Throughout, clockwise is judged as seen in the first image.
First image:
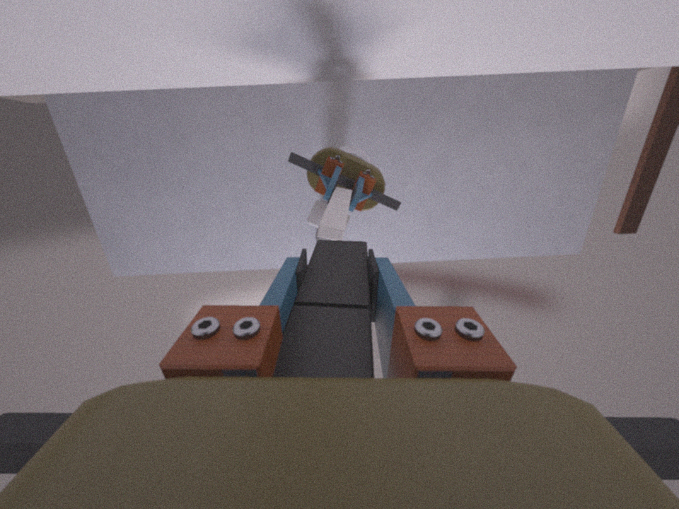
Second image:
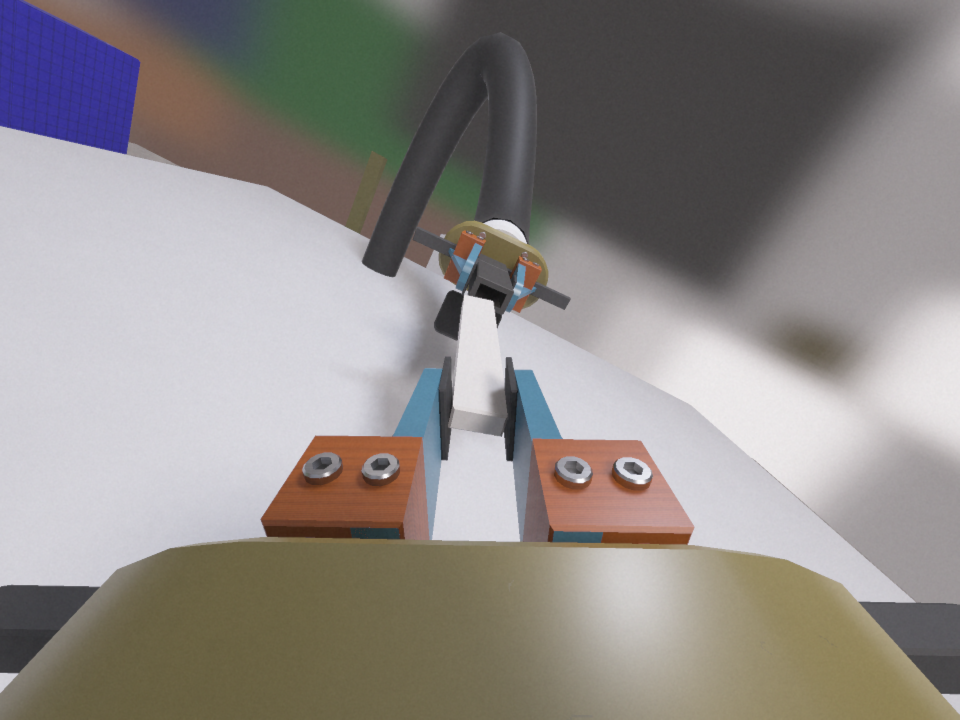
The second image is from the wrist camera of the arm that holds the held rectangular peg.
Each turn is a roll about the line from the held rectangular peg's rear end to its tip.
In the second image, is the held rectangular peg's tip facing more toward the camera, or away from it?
away

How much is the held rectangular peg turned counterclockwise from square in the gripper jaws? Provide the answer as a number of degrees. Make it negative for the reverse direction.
12.1
